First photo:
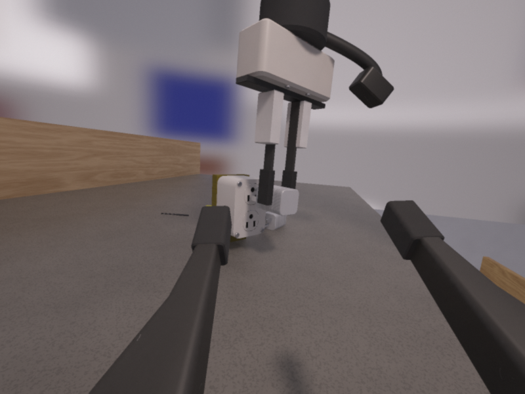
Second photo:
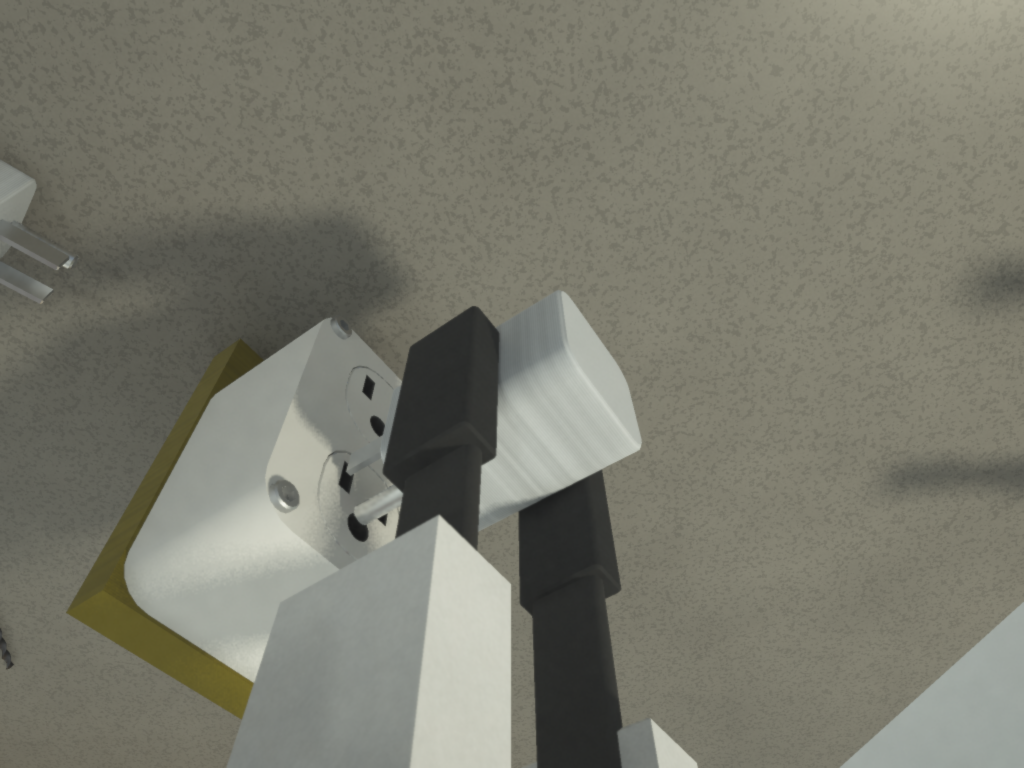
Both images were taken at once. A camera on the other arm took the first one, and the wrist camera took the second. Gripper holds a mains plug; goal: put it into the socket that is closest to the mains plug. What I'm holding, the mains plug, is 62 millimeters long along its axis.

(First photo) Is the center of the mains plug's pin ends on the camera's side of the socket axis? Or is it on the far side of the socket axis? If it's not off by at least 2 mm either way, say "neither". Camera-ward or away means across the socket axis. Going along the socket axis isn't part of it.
far side
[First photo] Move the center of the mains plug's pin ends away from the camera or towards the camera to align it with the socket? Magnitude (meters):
0.003 m towards
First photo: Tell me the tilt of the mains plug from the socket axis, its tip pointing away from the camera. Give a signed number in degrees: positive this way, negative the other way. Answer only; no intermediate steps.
1
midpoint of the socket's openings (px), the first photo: [252, 194]
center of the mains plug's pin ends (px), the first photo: [255, 193]
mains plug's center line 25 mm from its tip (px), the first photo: [268, 197]
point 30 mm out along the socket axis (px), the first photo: [267, 198]
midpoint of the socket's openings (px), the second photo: [362, 508]
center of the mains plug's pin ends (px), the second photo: [364, 497]
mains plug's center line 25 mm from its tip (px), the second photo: [452, 448]
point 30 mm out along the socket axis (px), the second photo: [466, 449]
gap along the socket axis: 0.003 m
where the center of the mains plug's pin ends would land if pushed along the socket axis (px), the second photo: [353, 504]
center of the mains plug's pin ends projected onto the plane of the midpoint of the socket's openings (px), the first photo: [254, 193]
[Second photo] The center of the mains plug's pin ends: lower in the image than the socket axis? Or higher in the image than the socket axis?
higher
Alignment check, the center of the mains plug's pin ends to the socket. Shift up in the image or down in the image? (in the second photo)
down
